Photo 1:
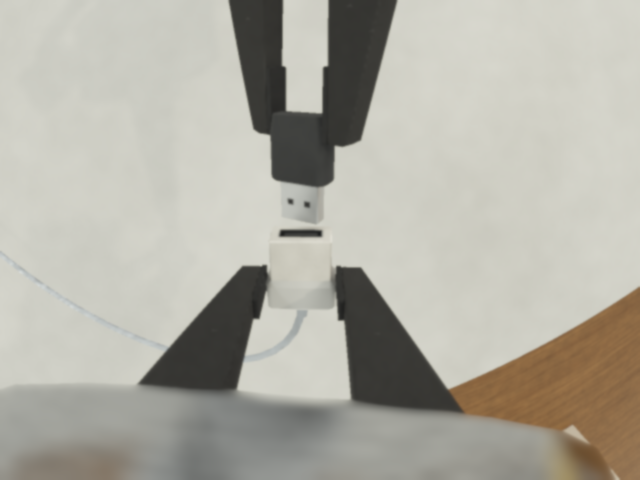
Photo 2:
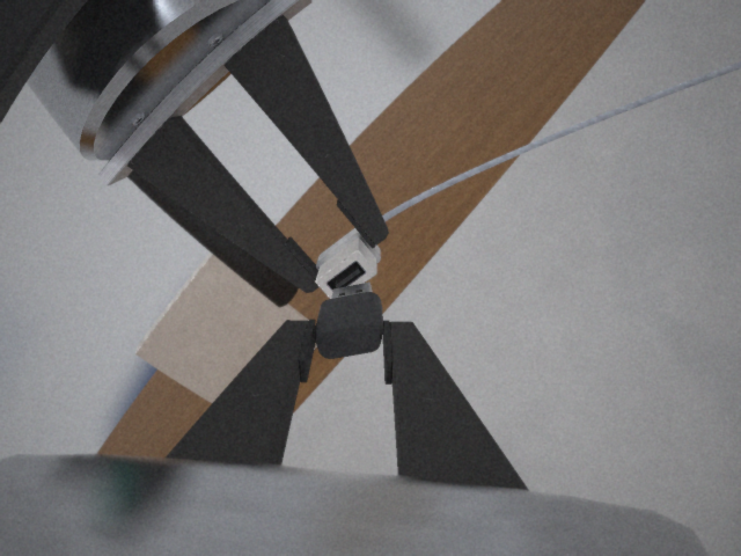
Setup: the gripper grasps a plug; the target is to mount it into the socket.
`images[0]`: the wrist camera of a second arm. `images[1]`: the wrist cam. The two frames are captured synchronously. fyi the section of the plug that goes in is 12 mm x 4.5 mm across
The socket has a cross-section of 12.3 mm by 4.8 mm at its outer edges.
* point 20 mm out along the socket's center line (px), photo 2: [341, 305]
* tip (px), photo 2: [352, 291]
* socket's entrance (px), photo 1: [300, 233]
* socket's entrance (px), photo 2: [345, 277]
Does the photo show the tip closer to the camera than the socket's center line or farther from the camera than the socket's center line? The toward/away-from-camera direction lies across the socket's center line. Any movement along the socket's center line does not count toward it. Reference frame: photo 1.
farther
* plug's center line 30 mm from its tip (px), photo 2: [348, 340]
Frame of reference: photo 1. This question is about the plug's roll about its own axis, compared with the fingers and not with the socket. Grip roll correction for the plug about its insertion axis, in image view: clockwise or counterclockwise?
clockwise
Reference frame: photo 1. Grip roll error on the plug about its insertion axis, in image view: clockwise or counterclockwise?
counterclockwise
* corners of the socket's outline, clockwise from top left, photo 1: [280, 229], [322, 229], [322, 237], [278, 236]
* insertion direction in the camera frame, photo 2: [0.00, -0.38, 0.92]
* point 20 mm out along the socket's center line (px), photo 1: [300, 166]
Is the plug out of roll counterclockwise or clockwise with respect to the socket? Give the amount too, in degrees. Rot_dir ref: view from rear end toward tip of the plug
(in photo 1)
clockwise, 25°
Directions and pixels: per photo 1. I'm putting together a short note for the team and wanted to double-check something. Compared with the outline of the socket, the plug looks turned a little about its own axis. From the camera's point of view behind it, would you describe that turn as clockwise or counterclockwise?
Clockwise
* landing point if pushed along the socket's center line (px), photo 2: [353, 288]
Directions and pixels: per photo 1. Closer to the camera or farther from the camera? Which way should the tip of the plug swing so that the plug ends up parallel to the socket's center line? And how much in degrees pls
0°
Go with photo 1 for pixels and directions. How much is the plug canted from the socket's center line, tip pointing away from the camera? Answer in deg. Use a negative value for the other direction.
0
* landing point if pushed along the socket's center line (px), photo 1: [302, 227]
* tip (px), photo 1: [302, 218]
